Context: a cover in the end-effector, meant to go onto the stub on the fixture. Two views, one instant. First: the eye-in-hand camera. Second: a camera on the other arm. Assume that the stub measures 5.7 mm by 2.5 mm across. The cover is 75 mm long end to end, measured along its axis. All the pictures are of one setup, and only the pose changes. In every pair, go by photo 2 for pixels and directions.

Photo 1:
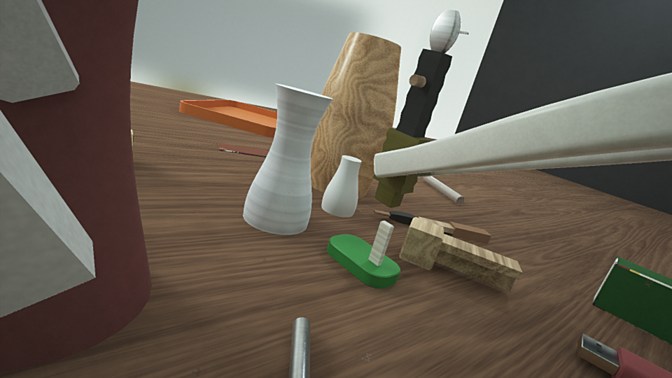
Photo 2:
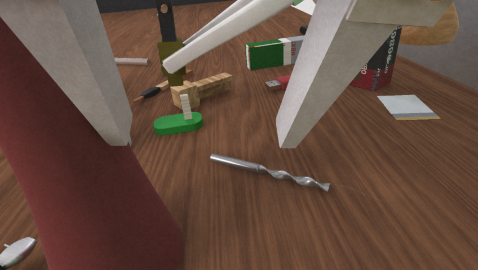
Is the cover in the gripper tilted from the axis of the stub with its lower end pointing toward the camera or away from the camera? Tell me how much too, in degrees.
away, 4.4°

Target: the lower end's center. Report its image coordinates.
(176, 84)

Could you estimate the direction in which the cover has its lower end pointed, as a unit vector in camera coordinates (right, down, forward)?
[0.01, 0.82, 0.57]

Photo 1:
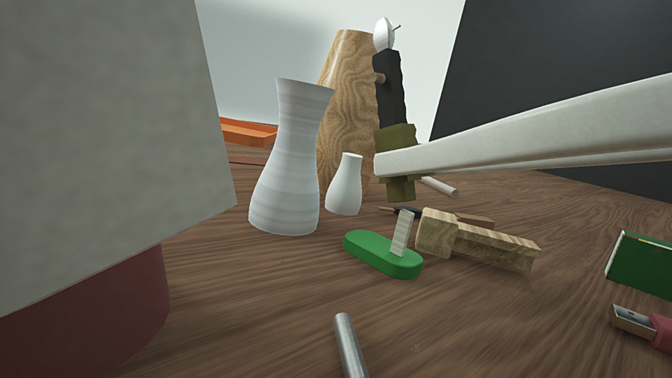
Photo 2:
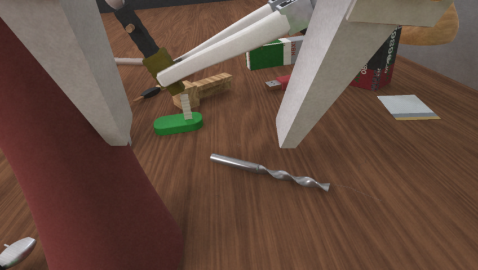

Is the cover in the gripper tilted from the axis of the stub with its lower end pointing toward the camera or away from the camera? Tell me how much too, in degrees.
0.0°

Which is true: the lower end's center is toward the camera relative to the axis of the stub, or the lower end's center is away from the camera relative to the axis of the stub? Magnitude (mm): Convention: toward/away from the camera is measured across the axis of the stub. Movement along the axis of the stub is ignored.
toward, 1.6 mm

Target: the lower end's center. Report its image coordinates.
(179, 91)

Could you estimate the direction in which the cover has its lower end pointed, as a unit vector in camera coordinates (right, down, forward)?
[0.44, 0.72, 0.54]

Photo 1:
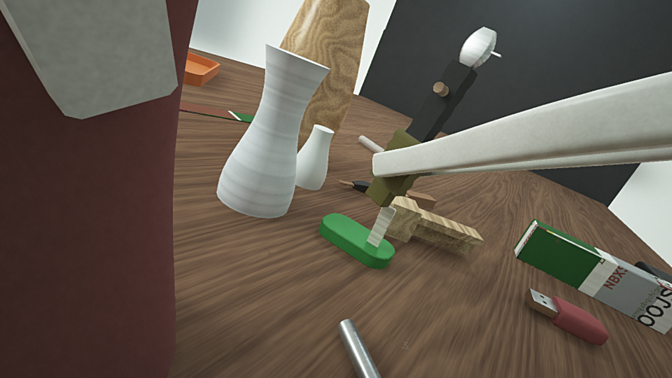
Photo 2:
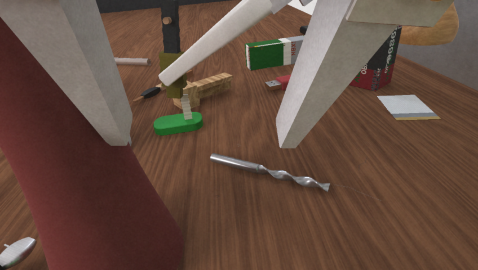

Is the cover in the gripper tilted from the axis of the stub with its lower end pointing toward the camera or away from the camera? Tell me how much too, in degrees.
toward, 1.7°

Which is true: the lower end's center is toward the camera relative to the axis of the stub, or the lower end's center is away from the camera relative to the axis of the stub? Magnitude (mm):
toward, 3.7 mm

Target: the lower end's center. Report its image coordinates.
(175, 96)

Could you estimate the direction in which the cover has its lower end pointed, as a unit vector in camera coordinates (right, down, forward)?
[-0.05, 0.89, 0.46]

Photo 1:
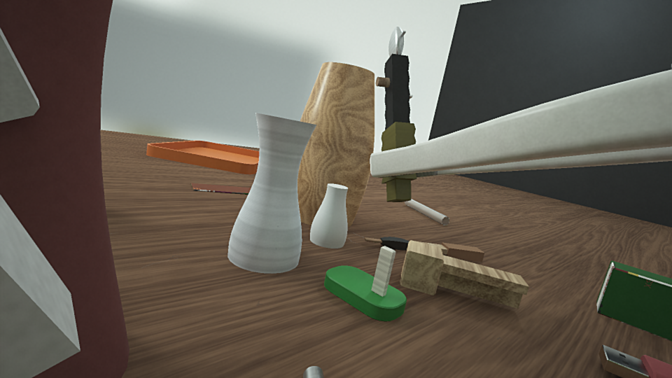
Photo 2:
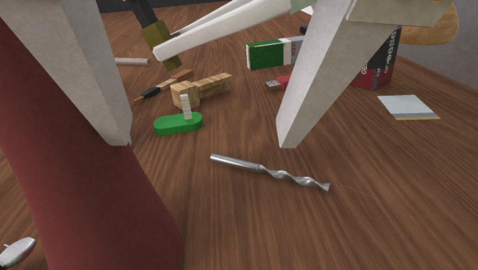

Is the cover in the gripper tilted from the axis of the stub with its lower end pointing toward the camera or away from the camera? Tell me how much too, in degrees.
toward, 8.1°

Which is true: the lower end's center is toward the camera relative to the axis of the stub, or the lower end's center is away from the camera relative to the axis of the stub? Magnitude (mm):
away, 4.0 mm

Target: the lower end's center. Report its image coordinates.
(175, 67)

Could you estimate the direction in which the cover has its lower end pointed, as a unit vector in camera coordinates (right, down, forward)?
[0.42, 0.80, 0.42]

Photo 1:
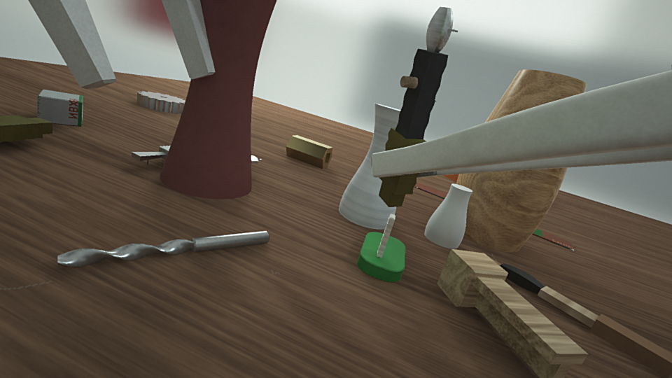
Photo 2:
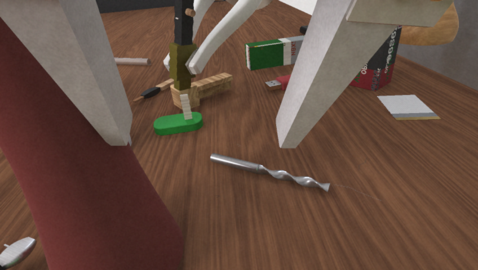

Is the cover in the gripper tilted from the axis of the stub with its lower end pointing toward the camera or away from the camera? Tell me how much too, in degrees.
away, 3.4°

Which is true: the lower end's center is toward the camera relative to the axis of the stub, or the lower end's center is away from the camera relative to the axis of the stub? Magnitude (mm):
toward, 3.3 mm

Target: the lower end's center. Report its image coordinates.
(182, 88)

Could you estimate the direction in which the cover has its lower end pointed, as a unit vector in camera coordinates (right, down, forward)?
[-0.13, 0.84, 0.52]
